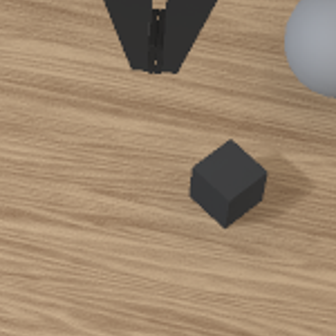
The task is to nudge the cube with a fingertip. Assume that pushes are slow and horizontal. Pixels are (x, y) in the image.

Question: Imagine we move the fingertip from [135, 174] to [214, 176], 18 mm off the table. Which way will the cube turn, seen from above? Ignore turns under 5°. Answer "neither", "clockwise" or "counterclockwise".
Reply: neither
